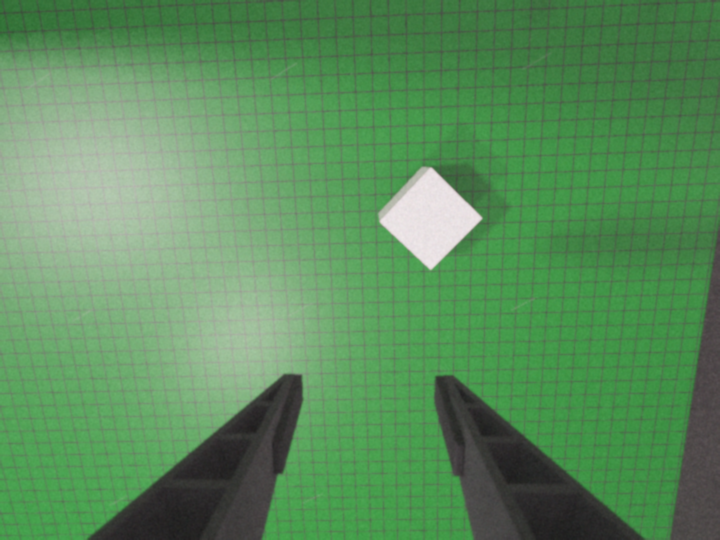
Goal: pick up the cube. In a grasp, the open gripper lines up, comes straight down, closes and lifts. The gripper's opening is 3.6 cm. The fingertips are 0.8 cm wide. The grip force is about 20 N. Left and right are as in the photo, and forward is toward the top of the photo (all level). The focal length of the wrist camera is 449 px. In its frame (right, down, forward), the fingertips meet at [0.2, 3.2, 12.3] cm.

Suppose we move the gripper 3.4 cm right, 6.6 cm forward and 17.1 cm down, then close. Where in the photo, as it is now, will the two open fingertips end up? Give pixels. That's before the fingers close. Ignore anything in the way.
[396, 151] and [455, 151]

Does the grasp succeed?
No.
